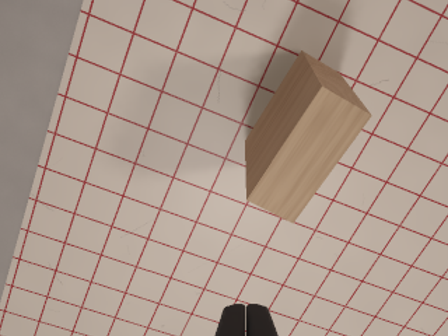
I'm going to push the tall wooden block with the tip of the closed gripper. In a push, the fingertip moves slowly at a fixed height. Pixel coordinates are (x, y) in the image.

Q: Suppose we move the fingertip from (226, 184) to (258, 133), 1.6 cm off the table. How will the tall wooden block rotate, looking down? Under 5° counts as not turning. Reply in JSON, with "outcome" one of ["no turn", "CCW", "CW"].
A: {"outcome": "CW"}
